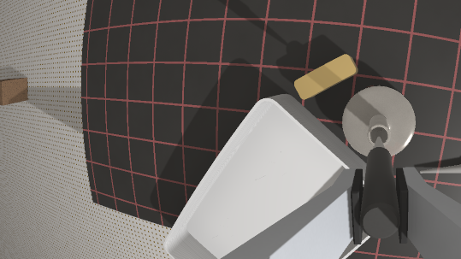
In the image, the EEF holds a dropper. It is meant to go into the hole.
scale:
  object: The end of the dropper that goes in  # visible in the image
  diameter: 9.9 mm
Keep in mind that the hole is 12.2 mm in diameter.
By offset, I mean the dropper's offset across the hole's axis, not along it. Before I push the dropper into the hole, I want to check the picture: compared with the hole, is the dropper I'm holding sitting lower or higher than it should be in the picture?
lower
